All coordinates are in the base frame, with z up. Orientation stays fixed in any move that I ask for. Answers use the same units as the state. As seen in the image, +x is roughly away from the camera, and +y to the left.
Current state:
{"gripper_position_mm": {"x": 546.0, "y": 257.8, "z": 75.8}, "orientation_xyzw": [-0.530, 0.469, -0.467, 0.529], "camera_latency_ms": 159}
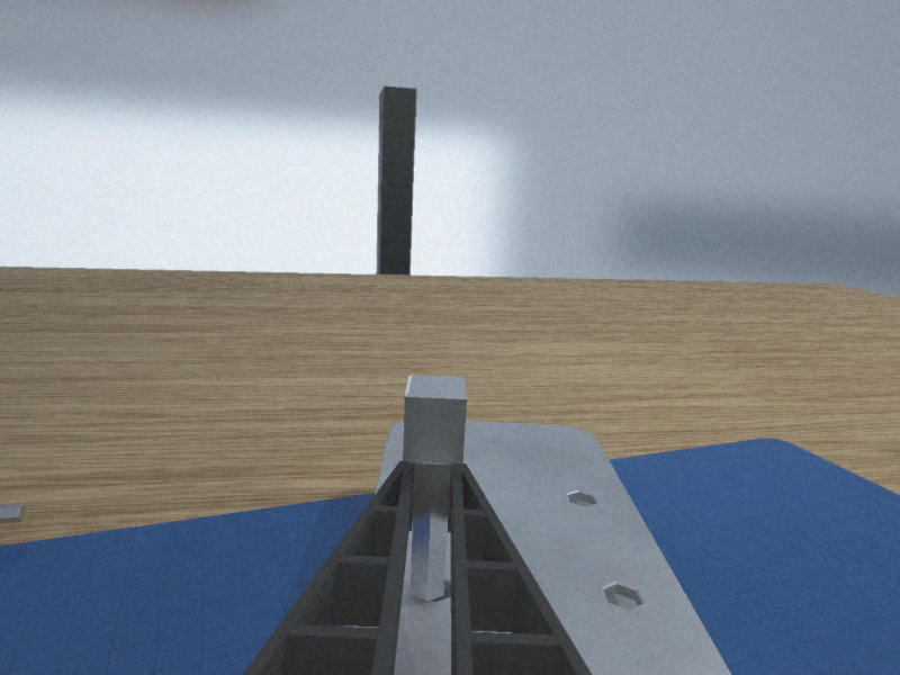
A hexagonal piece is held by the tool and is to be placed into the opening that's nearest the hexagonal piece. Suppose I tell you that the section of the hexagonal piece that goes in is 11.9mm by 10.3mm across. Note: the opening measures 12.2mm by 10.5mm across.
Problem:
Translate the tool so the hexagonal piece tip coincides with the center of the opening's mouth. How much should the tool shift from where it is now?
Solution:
{"x": 1.8, "y": -2.3, "z": -0.2}
